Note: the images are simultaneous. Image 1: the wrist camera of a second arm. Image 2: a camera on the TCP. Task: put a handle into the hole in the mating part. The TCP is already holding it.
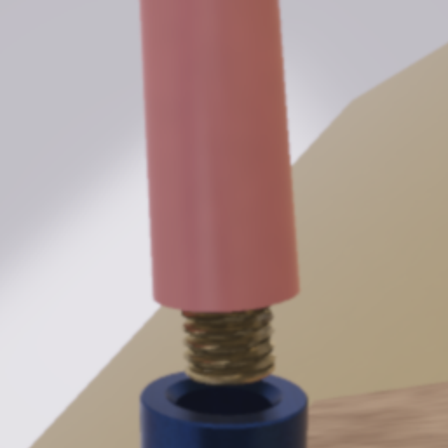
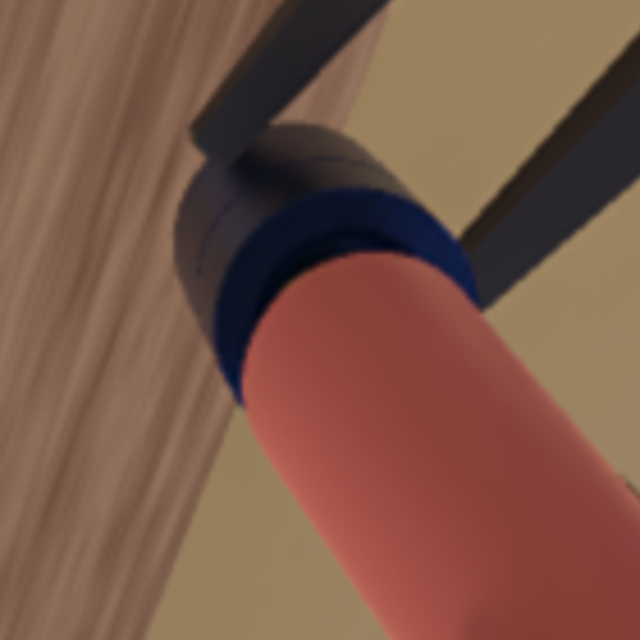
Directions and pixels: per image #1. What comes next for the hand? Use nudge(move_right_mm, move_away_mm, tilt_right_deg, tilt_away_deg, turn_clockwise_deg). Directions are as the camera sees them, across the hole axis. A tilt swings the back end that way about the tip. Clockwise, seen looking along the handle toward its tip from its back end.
nudge(-1.1, -1.8, 4, 1, 0)
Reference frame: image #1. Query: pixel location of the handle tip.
(230, 370)
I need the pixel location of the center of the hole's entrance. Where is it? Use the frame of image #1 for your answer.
(223, 393)
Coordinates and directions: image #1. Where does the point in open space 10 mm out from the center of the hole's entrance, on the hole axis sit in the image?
(224, 337)
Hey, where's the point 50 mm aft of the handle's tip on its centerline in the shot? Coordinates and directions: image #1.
(213, 74)
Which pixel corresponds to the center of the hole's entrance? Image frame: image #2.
(348, 320)
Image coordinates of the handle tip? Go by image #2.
(335, 333)
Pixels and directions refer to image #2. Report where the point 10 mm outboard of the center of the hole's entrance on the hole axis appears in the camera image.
(366, 346)
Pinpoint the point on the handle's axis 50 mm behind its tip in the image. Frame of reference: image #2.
(471, 512)
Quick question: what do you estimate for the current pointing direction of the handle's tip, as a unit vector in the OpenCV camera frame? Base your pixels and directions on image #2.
[-0.29, -0.15, 0.94]
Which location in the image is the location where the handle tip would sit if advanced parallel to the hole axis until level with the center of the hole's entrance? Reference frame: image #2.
(329, 325)
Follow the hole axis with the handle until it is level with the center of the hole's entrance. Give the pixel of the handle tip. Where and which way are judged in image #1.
(230, 390)
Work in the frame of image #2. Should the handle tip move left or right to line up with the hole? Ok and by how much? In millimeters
Right, 2.0 mm
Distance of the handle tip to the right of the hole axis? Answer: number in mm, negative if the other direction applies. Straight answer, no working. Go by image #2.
-2.0
